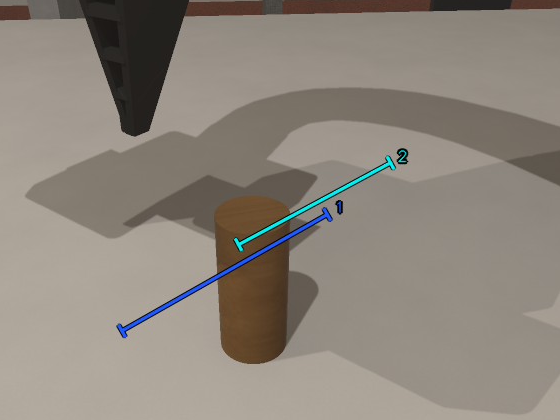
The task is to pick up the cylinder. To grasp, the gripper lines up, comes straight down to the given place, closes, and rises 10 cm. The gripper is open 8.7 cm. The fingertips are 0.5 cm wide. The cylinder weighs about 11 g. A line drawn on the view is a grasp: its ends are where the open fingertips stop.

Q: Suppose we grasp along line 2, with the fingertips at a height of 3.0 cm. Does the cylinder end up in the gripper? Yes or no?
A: No
